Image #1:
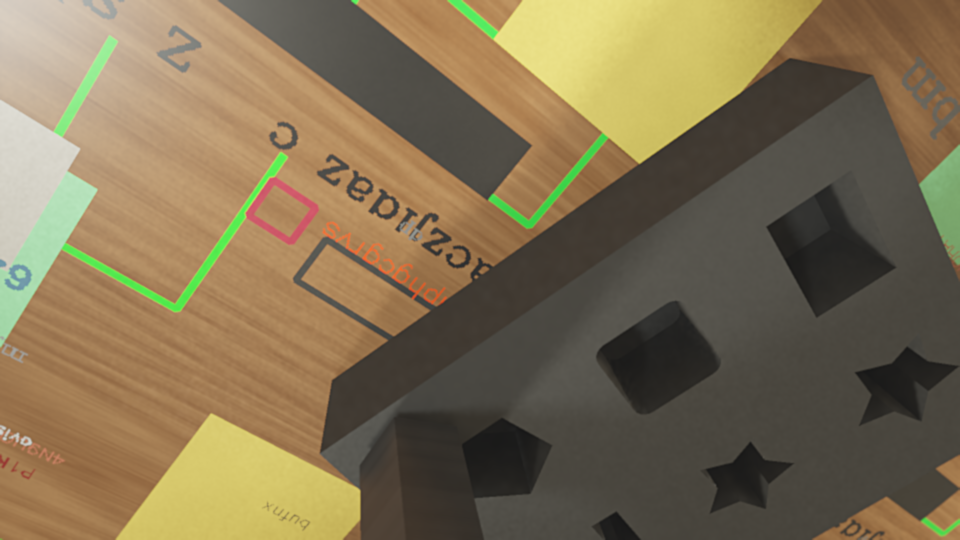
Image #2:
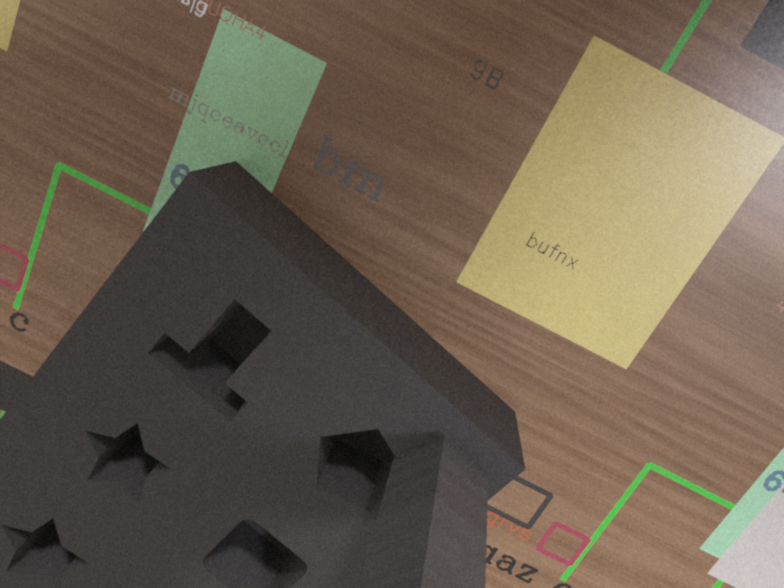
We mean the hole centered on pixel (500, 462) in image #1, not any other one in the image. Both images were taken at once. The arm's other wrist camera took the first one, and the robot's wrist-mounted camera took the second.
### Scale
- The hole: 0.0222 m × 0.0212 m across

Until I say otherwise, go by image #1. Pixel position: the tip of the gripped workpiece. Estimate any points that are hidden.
(414, 455)
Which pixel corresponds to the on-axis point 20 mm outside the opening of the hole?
(515, 533)
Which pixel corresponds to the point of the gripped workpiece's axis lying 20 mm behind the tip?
(423, 525)
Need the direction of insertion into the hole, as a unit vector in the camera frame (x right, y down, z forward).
[-0.11, -0.40, 0.91]
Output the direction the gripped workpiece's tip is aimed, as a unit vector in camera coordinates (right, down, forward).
[-0.17, -0.37, 0.91]
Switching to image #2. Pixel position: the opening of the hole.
(358, 468)
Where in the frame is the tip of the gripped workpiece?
(439, 476)
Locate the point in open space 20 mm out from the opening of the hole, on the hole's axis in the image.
(342, 524)
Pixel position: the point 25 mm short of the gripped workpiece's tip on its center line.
(427, 555)
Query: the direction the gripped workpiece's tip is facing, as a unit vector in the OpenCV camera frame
[0.16, -0.33, 0.93]
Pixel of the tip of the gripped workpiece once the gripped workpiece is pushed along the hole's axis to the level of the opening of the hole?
(439, 474)
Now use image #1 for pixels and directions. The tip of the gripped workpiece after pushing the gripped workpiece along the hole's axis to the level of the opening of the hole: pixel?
(414, 453)
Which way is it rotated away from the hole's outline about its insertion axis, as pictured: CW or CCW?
CCW
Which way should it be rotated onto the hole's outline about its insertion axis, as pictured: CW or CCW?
CW
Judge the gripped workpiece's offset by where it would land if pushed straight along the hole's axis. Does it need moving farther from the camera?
Yes.
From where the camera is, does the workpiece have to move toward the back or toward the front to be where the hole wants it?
back
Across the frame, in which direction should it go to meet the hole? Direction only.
right
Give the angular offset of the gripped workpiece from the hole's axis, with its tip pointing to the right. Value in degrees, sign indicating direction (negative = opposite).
-3.7
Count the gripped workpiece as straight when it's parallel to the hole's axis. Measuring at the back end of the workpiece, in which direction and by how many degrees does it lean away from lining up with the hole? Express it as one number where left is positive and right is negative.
-3.7°
